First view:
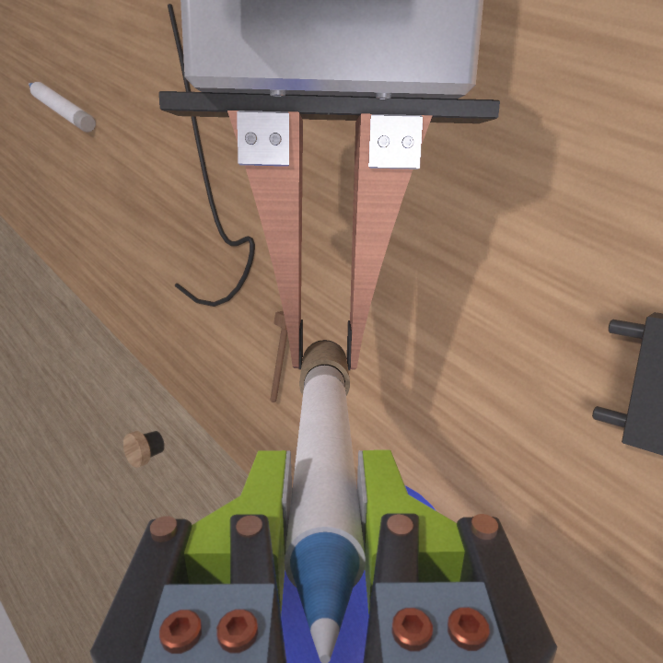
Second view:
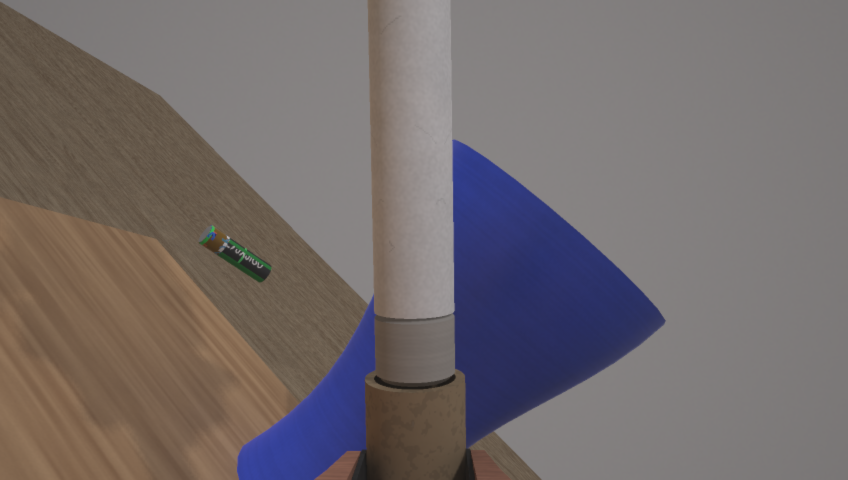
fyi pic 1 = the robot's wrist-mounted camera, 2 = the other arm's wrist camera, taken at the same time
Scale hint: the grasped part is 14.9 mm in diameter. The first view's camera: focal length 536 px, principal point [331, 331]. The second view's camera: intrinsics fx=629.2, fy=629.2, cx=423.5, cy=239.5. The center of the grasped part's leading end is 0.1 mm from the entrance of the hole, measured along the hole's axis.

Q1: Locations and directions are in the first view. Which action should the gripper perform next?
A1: It's lined up and straight, so guide it straight in.
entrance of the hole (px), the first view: [324, 383]
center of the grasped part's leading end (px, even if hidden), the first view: [324, 383]
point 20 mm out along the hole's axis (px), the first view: [324, 403]
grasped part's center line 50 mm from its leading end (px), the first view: [324, 441]
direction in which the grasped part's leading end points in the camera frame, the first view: [-0.01, -0.23, 0.97]
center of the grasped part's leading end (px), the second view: [415, 376]
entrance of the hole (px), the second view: [414, 377]
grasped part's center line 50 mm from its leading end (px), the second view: [410, 106]
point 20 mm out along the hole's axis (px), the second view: [413, 271]
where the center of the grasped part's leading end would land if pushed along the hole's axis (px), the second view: [415, 377]
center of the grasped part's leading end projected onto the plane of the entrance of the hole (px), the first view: [324, 383]

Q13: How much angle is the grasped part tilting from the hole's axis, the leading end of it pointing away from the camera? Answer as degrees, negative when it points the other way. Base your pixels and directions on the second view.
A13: 0
